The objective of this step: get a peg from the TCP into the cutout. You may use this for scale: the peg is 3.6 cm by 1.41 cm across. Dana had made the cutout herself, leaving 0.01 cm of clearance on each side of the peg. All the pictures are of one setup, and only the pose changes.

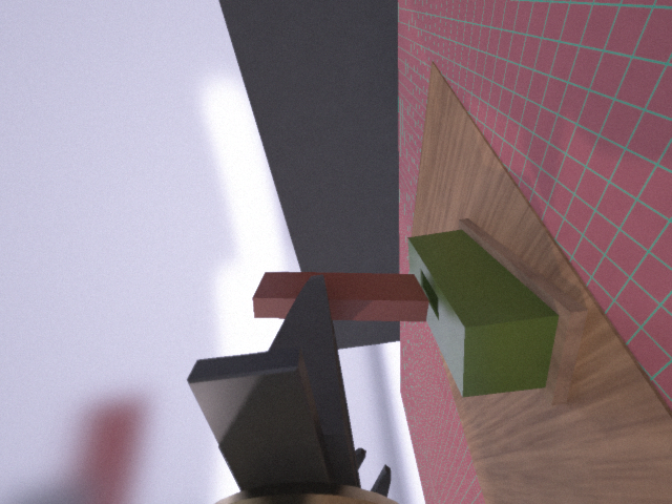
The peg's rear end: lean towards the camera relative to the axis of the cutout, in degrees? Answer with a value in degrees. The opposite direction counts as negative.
+4.7

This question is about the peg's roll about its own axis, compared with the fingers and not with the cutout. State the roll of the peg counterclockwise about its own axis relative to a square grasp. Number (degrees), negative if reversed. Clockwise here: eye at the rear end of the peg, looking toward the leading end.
+3.2

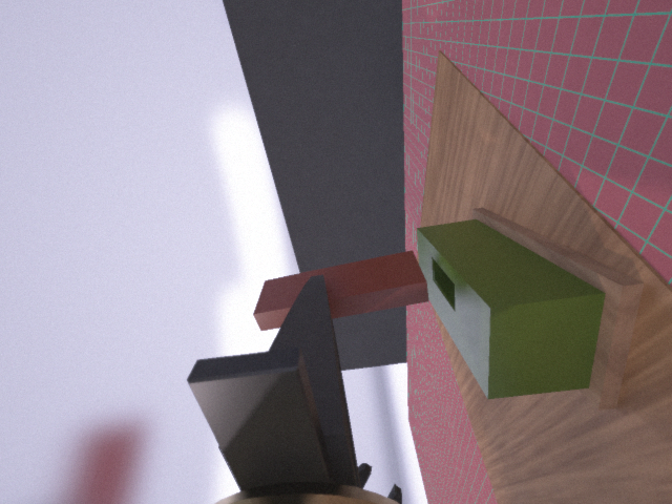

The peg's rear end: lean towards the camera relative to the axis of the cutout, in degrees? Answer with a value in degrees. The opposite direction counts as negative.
-4.2

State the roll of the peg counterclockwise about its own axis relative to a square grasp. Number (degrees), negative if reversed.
-4.3

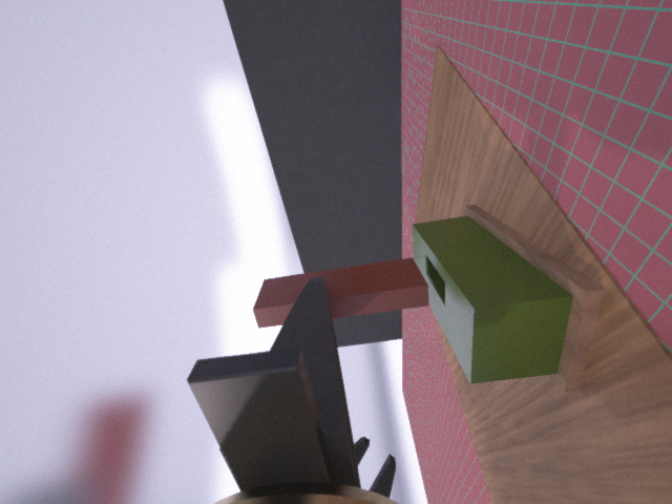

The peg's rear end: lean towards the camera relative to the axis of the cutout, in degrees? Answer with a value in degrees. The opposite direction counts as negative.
0.0

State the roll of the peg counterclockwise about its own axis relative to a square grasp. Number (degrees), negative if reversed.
0.0

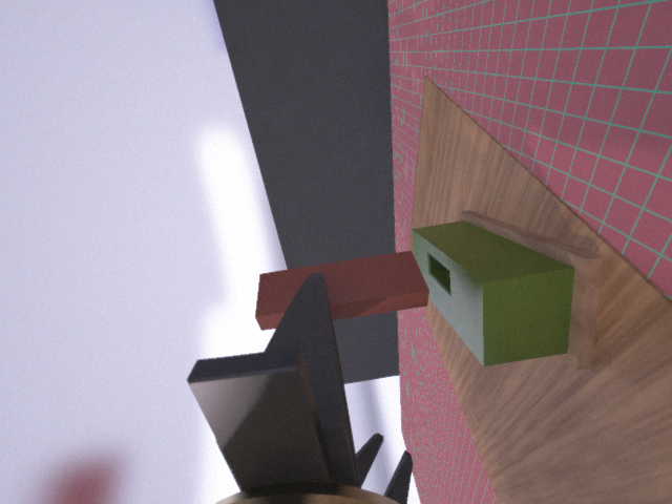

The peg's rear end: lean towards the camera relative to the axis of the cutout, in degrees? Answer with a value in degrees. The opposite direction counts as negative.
-0.2

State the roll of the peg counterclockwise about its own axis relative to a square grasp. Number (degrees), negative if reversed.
-16.4
